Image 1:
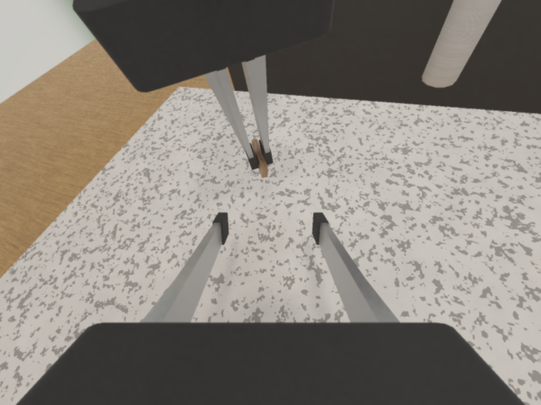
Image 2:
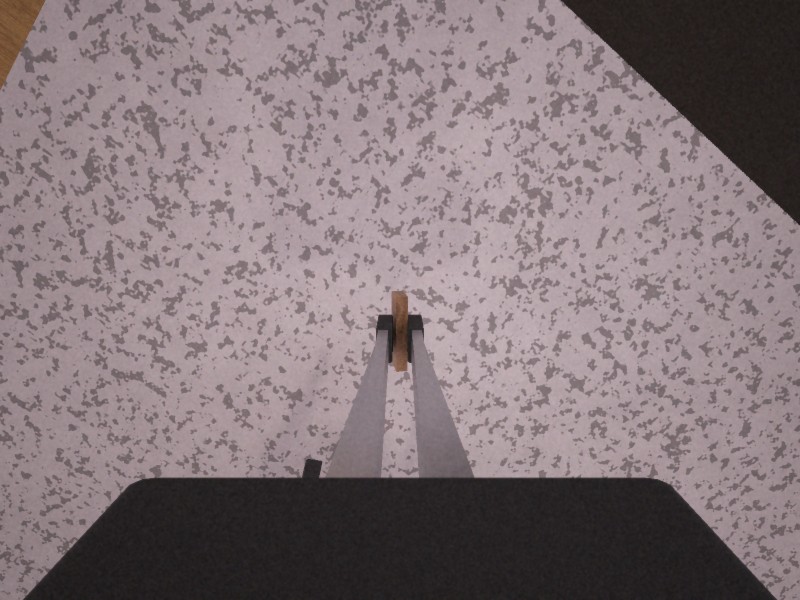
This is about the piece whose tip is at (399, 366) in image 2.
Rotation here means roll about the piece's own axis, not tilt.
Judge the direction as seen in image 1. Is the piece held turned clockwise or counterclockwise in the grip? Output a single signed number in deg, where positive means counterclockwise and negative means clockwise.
-12

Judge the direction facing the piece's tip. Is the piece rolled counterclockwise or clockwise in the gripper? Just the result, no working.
clockwise

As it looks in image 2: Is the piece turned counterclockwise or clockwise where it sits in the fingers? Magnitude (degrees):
12° counterclockwise

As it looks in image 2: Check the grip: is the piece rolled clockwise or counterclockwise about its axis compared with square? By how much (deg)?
12° counterclockwise
